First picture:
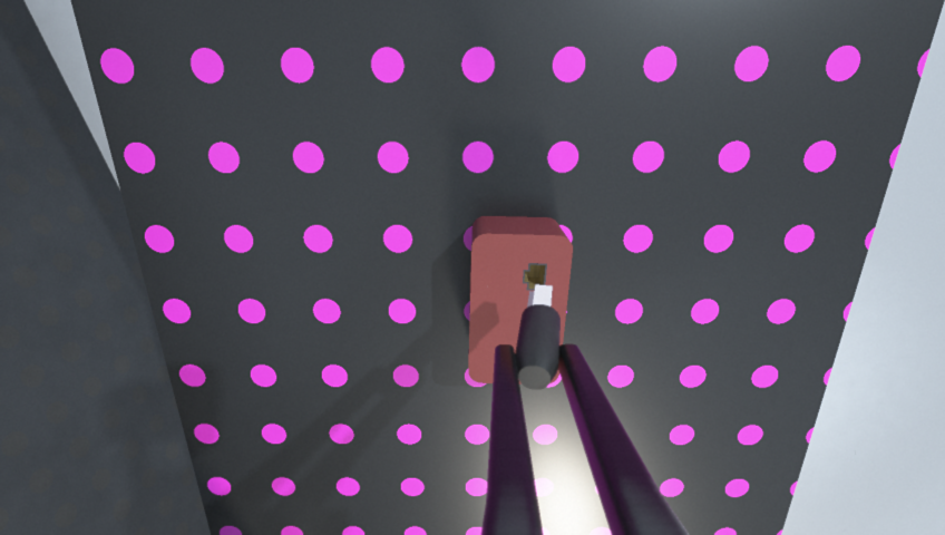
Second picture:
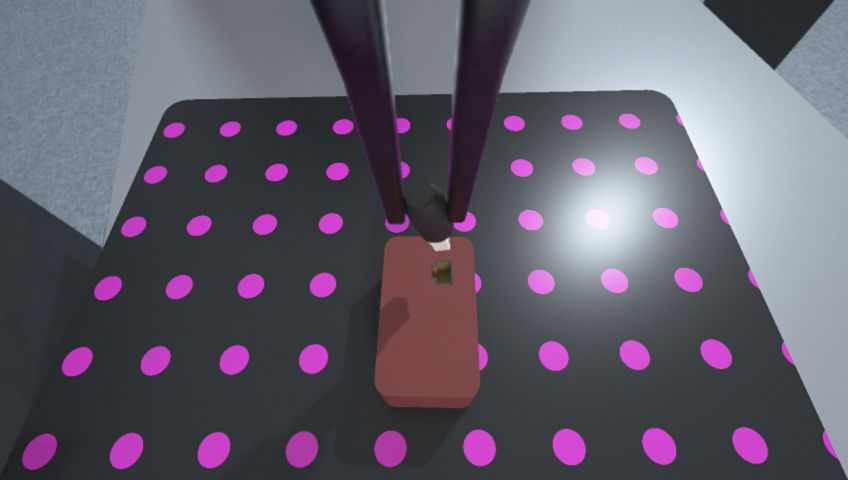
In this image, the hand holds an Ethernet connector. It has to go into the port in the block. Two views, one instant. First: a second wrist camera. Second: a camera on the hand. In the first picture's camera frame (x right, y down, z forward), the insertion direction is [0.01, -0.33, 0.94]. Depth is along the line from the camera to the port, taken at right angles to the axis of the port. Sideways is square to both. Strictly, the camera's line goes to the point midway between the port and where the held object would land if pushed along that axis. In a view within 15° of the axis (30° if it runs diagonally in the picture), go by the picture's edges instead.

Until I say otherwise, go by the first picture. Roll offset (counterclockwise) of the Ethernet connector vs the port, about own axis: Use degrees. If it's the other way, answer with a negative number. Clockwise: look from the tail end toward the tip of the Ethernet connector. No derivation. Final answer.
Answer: 2
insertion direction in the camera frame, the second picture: [0.02, 0.51, 0.86]
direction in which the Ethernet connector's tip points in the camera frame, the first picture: [0.20, -0.49, 0.85]

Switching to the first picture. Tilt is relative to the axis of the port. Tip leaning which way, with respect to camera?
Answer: Toward the camera.

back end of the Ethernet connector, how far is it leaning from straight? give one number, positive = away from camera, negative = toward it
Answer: +6°
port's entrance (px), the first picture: x=536, y=277
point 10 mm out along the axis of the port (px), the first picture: x=539, y=285
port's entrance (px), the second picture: x=444, y=272

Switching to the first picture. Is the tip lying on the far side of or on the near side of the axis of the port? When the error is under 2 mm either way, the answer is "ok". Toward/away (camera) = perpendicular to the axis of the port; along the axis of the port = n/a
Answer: near side

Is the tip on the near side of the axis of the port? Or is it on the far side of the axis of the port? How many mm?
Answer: 3.3 mm to the near side
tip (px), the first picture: x=543, y=297
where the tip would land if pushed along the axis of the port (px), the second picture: x=440, y=266
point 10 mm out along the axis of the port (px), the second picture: x=444, y=263
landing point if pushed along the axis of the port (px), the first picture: x=533, y=271

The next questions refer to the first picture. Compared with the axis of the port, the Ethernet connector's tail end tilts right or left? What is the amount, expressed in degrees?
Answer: 14° left

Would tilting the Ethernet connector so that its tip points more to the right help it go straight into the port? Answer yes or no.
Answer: no
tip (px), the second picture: x=442, y=238
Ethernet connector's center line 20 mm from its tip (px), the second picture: x=434, y=222
